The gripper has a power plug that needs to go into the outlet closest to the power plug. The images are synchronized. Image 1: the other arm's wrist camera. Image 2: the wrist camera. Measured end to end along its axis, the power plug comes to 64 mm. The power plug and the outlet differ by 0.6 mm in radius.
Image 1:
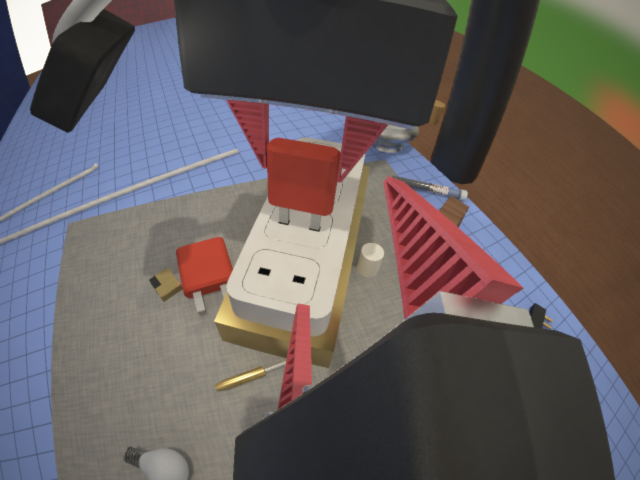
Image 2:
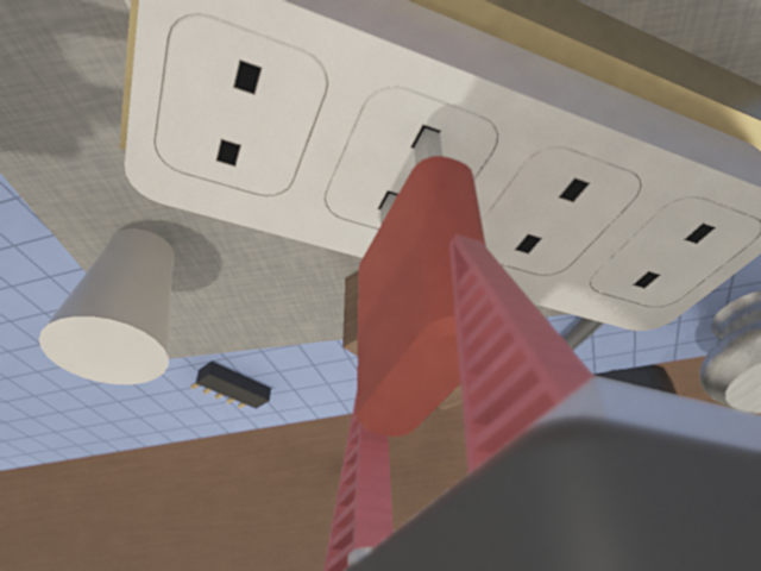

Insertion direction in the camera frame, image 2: [-0.01, -0.76, 0.65]
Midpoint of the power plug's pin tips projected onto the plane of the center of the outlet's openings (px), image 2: (408, 172)
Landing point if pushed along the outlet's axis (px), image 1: (299, 224)
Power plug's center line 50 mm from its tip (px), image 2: (418, 331)
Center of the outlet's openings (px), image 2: (407, 172)
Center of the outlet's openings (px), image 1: (299, 225)
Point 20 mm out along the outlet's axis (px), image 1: (300, 203)
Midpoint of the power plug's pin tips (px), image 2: (408, 173)
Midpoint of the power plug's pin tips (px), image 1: (299, 224)
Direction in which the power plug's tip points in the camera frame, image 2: [-0.01, -0.77, 0.64]
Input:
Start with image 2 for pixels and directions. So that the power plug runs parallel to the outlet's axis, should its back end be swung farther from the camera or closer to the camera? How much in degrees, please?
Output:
0°
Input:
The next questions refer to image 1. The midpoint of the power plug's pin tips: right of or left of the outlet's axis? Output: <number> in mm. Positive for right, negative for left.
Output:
0.0
